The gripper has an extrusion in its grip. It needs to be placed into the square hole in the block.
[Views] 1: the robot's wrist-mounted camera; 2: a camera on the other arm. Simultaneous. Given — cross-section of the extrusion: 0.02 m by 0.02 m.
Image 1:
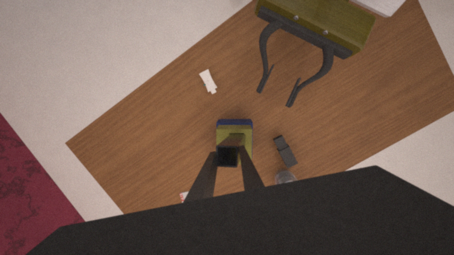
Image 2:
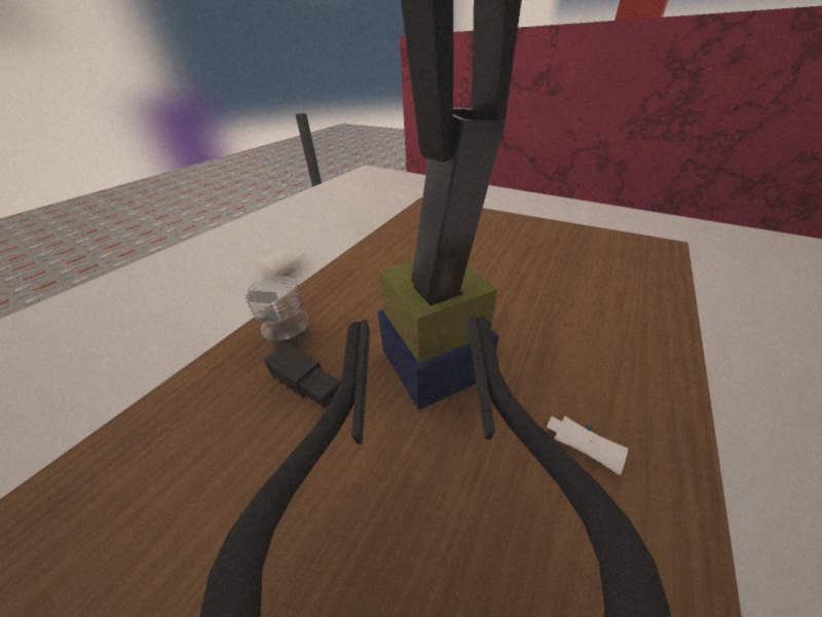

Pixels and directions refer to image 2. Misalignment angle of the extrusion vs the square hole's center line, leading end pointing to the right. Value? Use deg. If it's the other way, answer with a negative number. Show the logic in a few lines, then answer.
Leading end at (435, 286)
50 mm back along its center line: (453, 194)
If it were straight, that would be at (435, 192)
The difference has a component of 18.4 px to the right
At about 2.32 px/mm, that's 18.4 / 2.32 = 7.9 mm
Its rear end leans asin(7.9 / 50) = 9° that way, so its leading end points to the left
So: -9

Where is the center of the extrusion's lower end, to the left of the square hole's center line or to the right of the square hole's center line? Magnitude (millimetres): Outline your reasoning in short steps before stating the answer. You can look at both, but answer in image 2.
Leading end at (435, 286), square hole at (437, 289)
Gap along the axis ≈ 2.5 mm
Pushed straight in, it lands at (435, 290)
Its miss has a component of 2.8 px to the left
Scale that way ≈ 1.86 px/mm
Offset = 2.8 / 1.86 = 1.5 mm
So: 1.5 mm left

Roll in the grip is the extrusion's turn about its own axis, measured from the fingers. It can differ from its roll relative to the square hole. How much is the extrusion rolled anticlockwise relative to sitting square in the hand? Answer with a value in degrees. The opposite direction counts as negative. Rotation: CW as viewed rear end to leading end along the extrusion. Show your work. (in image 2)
Across its leading end, its midline runs from (418, 289) to (450, 282)
Square in the fingers, that would run from (421, 292) to (448, 280)
So it's rolled about 13° clockwise
So: -13

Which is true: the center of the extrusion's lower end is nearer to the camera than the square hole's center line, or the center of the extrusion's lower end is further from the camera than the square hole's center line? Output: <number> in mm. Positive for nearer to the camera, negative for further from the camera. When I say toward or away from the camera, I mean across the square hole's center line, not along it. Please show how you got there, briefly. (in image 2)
Image 2: leading end at (435, 286), square hole at (437, 289)
Image 1: leading end at (237, 141), square hole at (236, 140)
Let g be the gap along the axis, d the offset away from image 2's camera, and s the offset to the right in image 2
s ≈ -1.5 mm
In image 2 it looks 1.8 mm out along the axis: 0.81 g + 0.59 d = 1.8
In image 1 it looks 1.2 mm out along the axis: 0.26 g + 0.84 d - 0.48 s = 1.2
Solving: g = 2.3 mm, d = -0.2 mm
So: +0.2

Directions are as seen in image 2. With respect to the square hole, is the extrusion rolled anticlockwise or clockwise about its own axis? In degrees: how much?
0 degrees

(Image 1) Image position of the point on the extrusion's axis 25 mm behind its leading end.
(235, 144)

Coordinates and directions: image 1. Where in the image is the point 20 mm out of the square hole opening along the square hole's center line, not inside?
(236, 144)

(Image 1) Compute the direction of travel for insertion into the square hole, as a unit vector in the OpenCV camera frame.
[0.05, -0.19, 0.98]

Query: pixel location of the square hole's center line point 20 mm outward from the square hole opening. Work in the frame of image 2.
(438, 257)

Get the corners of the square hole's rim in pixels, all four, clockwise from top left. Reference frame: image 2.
(412, 285), (444, 275), (464, 294), (430, 306)

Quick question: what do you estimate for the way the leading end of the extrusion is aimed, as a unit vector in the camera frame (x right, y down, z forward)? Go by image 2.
[-0.11, 0.75, 0.65]

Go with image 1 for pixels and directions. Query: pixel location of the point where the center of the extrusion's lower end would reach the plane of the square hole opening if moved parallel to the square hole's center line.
(237, 140)

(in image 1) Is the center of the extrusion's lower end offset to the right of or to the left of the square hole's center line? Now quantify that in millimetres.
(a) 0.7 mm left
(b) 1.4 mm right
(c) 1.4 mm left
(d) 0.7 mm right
b

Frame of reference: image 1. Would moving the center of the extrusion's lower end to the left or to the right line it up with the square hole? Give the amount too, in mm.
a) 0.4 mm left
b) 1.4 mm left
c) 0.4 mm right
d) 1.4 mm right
b

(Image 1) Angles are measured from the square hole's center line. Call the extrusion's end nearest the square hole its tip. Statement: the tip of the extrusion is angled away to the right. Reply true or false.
true

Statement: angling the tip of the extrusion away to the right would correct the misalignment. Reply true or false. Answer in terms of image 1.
false

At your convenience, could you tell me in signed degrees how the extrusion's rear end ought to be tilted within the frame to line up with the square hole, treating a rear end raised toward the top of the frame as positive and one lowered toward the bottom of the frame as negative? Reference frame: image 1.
-5°
